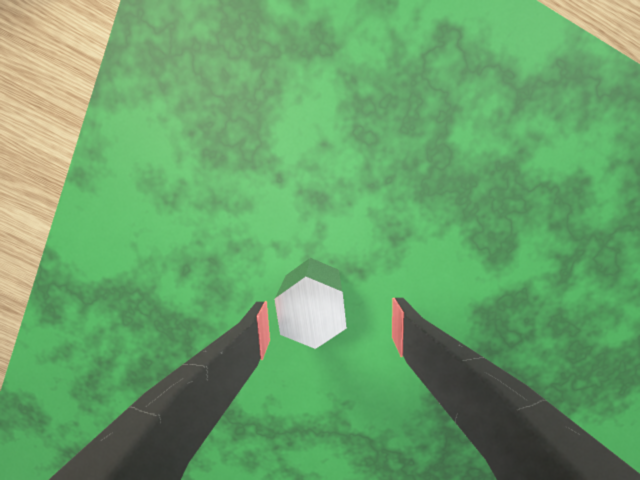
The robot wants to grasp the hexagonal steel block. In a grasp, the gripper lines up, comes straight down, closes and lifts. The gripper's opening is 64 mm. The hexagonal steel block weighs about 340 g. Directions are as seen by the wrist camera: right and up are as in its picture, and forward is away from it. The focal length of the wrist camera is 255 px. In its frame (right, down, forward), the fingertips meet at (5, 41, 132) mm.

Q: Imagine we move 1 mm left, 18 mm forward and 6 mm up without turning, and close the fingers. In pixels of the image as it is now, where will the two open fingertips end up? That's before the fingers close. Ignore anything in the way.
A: (273, 300) and (381, 297)

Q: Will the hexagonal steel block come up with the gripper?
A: Yes.

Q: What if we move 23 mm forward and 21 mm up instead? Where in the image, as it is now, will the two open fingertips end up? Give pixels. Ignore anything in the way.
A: (275, 275) and (381, 272)

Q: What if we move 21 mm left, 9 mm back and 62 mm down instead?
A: (221, 454) and (353, 453)
